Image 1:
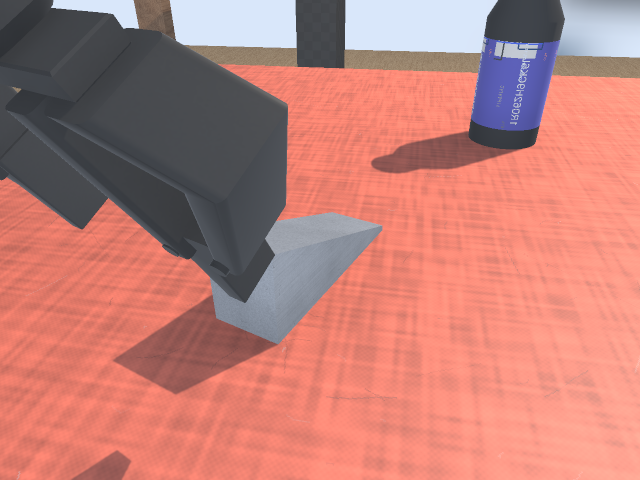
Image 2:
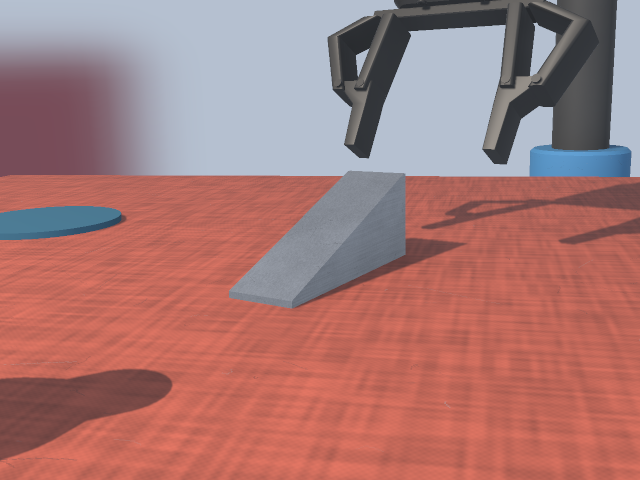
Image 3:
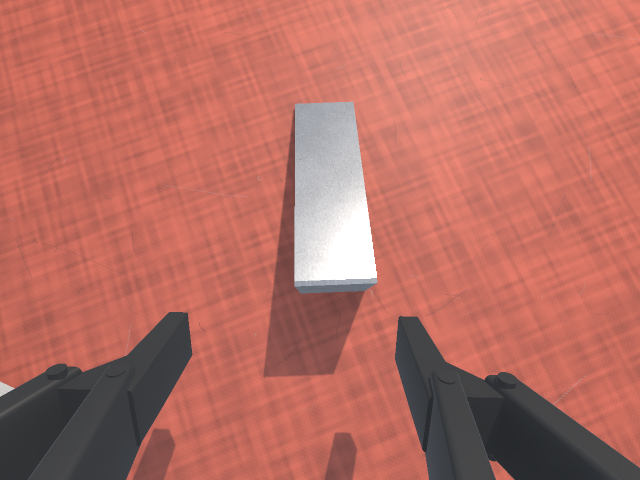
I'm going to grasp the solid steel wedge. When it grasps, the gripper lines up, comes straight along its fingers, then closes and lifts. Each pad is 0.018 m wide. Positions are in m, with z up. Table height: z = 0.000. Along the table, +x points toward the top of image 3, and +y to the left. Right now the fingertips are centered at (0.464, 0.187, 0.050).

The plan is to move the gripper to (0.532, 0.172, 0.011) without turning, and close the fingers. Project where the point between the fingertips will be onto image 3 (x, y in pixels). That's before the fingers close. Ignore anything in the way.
(330, 191)

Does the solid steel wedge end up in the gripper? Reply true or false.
true
